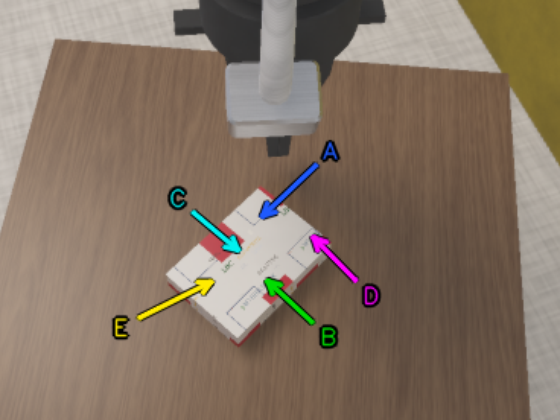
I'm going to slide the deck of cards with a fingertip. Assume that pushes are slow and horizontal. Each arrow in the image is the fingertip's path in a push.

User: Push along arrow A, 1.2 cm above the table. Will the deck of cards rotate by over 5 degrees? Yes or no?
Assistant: Yes
